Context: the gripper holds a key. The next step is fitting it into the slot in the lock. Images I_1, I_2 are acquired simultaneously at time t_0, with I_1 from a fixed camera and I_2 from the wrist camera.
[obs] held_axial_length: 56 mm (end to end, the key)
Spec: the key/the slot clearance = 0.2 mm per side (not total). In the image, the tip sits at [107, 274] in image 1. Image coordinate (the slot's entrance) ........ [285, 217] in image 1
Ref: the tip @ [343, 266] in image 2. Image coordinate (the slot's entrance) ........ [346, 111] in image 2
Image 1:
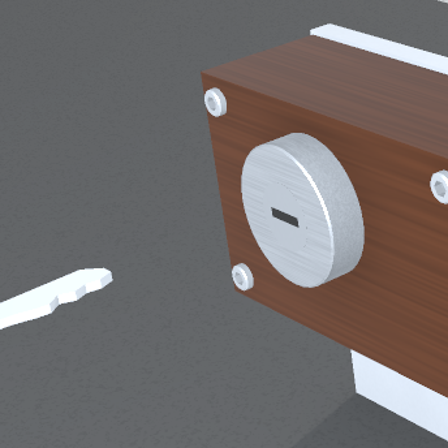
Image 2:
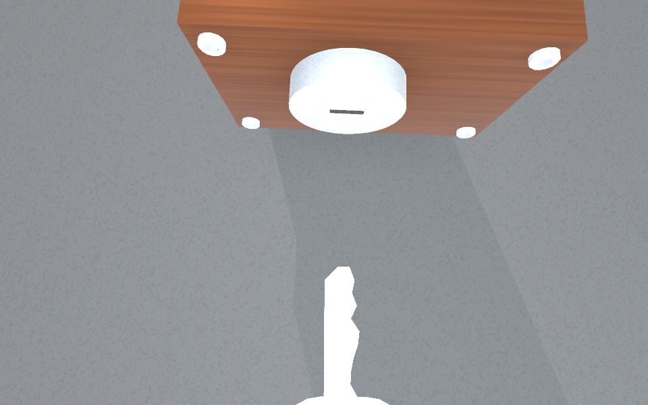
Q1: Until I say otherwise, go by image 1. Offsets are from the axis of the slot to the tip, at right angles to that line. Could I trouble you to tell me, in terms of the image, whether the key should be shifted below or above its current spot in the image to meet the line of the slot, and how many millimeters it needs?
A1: Below, 2.7 mm
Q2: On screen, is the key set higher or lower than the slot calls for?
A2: higher
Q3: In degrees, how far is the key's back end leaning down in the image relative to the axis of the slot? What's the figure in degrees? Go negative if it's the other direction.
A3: 1
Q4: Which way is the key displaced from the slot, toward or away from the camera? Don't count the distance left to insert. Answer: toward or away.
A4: toward
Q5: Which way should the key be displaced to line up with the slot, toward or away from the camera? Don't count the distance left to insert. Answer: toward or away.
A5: away
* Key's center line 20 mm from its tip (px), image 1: [9, 316]
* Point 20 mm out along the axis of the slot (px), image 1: [200, 252]
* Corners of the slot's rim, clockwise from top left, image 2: [329, 109], [364, 110], [363, 114], [329, 113]
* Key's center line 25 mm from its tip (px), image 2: [343, 384]
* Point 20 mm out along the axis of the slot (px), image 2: [344, 186]
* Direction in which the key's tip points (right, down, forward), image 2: [0.01, -0.98, 0.19]
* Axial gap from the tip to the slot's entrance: 3.97 cm
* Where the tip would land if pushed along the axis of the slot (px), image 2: [348, 106]
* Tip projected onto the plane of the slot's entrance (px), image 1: [283, 202]
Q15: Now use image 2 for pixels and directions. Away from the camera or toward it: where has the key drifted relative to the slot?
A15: Toward it
